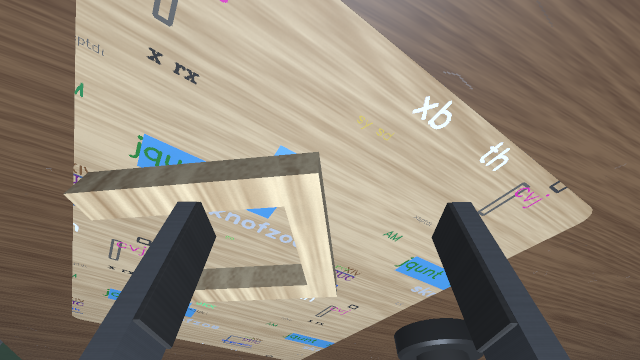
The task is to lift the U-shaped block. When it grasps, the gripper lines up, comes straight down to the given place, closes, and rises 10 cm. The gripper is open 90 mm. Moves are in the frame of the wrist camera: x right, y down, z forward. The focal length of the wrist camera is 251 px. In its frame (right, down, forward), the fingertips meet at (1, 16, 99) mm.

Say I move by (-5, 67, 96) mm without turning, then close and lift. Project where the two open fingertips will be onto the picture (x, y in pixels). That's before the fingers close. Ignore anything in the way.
(257, 286) and (373, 286)

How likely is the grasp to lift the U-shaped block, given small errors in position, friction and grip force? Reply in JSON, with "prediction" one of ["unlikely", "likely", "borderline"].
{"prediction": "unlikely"}

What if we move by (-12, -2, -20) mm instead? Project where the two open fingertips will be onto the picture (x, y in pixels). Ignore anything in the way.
(143, 224) and (430, 226)

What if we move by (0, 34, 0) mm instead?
(209, 305) and (438, 307)

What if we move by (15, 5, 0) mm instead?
(248, 232) and (477, 233)
